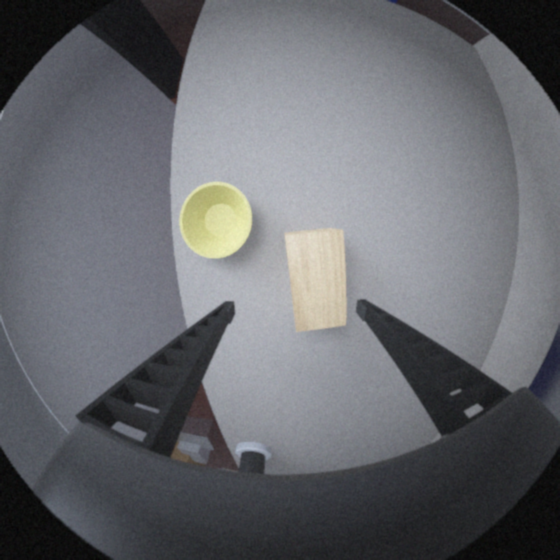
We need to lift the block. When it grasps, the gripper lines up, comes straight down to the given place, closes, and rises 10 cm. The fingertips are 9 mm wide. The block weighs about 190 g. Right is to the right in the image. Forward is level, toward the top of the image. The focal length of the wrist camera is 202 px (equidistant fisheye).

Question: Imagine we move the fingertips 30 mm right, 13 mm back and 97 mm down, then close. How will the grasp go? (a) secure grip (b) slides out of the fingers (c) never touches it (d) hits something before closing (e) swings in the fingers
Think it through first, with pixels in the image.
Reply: Open fingertips: (280, 282) and (350, 282)
Their height above the table: 32 mm
Way in: clear.
The fingers overlap it by 19 mm from their tips.
Width at the pads: 58 mm
Once gripped, the pads press on it about 5° from head-on.
Weight: about 190 g
Center of mass: (315, 277), 4 mm horizontally from the middle of where it's gripped
The pads can hold that.
Answer: a

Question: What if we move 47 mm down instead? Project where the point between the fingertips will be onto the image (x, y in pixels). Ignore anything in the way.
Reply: (292, 284)

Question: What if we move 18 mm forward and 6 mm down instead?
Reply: (296, 277)

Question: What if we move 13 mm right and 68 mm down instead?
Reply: (305, 278)

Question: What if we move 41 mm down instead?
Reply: (293, 286)
